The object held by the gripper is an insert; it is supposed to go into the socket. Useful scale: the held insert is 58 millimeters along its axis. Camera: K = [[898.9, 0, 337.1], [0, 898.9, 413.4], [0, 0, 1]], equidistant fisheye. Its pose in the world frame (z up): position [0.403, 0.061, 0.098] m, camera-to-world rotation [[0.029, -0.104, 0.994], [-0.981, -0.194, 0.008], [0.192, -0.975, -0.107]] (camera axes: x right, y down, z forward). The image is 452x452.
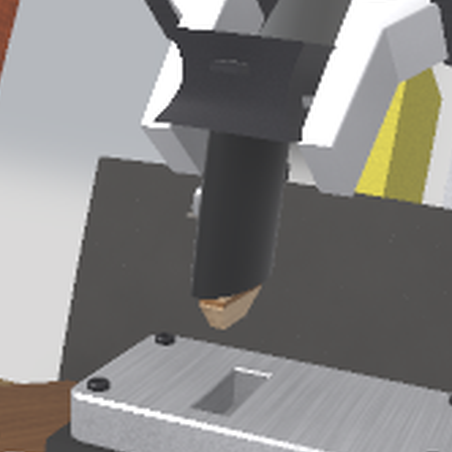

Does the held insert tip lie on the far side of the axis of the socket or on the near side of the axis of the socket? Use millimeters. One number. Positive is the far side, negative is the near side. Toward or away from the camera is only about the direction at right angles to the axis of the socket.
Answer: 4.9
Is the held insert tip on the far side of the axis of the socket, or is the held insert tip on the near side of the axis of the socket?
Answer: far side
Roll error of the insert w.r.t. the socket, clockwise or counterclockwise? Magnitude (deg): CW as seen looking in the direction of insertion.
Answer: 0°
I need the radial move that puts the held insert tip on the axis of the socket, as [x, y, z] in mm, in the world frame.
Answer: [-4.4, -2.5, -1.3]
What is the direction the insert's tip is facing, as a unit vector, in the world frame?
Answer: [0.29, -0.02, -0.96]
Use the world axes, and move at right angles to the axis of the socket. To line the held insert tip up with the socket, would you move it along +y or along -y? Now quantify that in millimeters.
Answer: 2.5 mm -y
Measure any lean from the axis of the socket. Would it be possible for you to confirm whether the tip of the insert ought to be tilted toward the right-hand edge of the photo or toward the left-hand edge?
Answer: It ought to be tilted toward the right-hand edge.
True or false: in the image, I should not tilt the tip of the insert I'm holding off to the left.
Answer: True
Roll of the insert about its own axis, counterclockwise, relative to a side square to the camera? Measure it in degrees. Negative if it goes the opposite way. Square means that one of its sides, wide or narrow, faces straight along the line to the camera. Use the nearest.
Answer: -20
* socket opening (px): (232, 390)
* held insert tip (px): (228, 320)
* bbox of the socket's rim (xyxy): [190, 367, 269, 415]
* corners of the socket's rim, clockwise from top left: (190, 407), (235, 367), (269, 375), (227, 415)
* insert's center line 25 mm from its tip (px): (243, 202)
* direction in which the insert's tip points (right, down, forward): [-0.15, 0.91, 0.39]
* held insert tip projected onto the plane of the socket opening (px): (224, 380)
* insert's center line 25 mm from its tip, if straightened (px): (237, 202)
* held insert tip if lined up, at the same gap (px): (236, 329)
